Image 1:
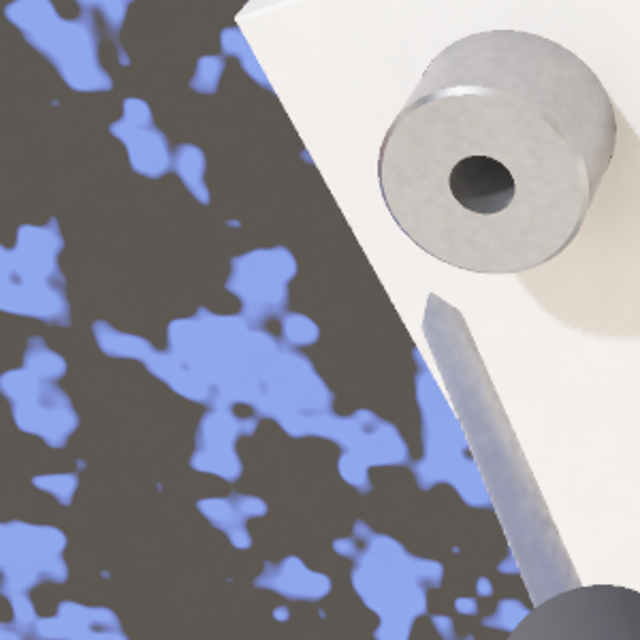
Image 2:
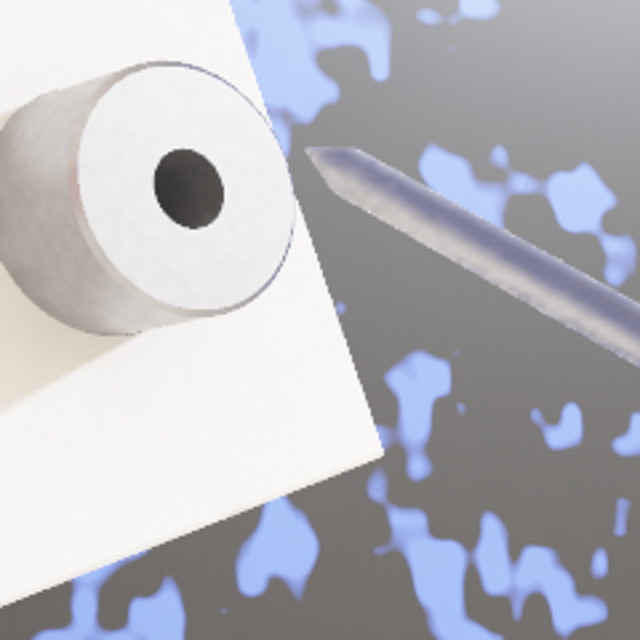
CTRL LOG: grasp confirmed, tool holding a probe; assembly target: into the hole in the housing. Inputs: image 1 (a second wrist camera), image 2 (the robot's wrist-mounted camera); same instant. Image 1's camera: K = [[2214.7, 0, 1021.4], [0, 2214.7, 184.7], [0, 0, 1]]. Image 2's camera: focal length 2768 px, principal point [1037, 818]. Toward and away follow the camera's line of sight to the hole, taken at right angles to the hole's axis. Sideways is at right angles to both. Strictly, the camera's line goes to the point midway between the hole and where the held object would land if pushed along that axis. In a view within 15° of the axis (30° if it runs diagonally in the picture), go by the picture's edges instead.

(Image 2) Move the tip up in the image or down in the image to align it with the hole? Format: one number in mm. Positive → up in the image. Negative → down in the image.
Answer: -0.3

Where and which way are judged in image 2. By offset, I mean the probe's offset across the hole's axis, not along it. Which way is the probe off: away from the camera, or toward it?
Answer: toward

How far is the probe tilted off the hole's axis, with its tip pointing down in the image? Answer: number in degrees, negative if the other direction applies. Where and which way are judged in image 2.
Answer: -24

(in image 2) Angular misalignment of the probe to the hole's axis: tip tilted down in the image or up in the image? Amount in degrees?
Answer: Up, 24 degrees
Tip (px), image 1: [431, 295]
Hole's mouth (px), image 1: [482, 184]
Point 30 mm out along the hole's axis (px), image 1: [353, 426]
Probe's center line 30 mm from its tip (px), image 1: [540, 553]
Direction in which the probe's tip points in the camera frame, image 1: [-0.41, -0.41, 0.81]
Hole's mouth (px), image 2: [189, 188]
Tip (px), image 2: [308, 150]
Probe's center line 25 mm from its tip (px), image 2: [584, 304]
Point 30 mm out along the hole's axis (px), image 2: [510, 103]
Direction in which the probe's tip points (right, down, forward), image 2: [-0.69, -0.44, 0.57]
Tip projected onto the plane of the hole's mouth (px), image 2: [174, 186]
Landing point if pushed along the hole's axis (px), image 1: [482, 196]

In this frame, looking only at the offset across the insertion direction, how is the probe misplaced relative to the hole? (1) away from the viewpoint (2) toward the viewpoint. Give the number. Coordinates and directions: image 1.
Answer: 1

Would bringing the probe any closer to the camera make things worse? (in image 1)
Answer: No

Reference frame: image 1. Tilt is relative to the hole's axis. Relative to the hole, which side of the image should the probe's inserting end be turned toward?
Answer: Right

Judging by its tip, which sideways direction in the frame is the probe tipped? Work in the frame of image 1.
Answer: Left
